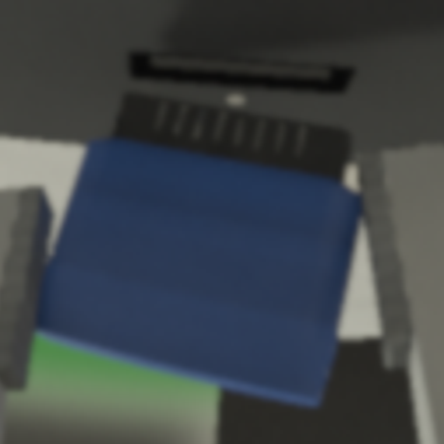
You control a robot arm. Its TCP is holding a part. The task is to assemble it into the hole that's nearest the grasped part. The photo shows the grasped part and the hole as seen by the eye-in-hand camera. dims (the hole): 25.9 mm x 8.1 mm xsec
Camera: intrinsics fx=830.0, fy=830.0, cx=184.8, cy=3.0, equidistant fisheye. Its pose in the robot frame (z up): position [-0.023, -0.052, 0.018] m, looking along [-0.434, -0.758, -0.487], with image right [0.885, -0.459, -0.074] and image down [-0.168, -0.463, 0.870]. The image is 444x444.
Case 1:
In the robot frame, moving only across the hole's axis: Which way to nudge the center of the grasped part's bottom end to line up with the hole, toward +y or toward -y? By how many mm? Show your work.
Move to the right ≈ 0.0 mm, along [0.91, -0.42, 0.00]
Move further from the camera ≈ 0.0 mm, along [-0.42, -0.91, 0.00]
y: 0.0 × -0.42 + 0.0 × -0.91 = 0.0 mm
Final answer: 0.0 mm

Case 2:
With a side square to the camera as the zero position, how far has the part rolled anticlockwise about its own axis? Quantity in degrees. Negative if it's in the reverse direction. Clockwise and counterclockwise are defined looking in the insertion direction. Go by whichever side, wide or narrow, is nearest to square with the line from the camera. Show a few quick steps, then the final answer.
Across its leading end, its midline runs from [130, 104] to [351, 143]
Square to the camera, that would run from [128, 95] to [348, 151]
So it's rolled about 11° anticlockwise
Final answer: 11

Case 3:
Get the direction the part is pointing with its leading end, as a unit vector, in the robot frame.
[0.16, -0.10, -0.98]

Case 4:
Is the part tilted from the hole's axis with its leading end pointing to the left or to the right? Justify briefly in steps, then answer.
Leading end at [238, 123]
20 mm back along its center line: [192, 295]
If it were straight, that would be at [228, 301]
The difference has a component of 35.9 px to the left
At about 9.69 px/mm, that's 35.9 / 9.69 = 3.7 mm
Its back end leans asin(3.7 / 20) = 11° that way, so its leading end points to the right
Final answer: right

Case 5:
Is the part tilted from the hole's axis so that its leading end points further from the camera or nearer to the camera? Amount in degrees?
further, 1°

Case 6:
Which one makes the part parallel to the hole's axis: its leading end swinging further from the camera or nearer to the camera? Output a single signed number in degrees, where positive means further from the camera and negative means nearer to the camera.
-1

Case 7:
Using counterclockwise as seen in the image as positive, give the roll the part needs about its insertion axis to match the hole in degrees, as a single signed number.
-11

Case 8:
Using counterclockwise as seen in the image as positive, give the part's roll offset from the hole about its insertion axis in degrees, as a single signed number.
11
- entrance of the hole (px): [240, 73]
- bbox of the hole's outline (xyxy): [126, 49, 359, 95]
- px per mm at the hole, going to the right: 8.7
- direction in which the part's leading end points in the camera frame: [0.26, -0.84, 0.48]
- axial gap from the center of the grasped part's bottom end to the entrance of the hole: 6.1 mm
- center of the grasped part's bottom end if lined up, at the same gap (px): [238, 123]
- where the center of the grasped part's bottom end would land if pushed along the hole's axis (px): [240, 74]
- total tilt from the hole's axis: 11°
